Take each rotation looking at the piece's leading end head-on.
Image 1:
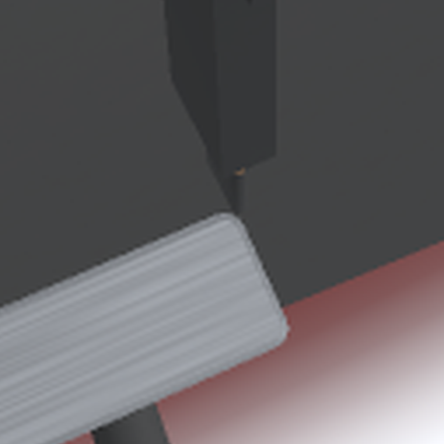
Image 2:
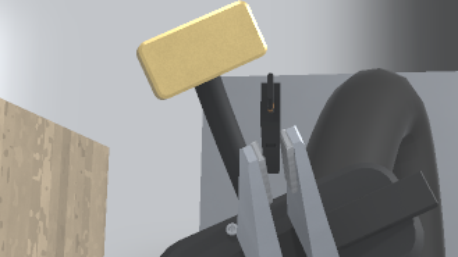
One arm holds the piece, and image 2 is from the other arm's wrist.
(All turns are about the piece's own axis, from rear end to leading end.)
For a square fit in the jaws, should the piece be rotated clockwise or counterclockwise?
Counterclockwise

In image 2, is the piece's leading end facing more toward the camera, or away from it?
Toward

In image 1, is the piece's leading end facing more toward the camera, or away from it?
Away
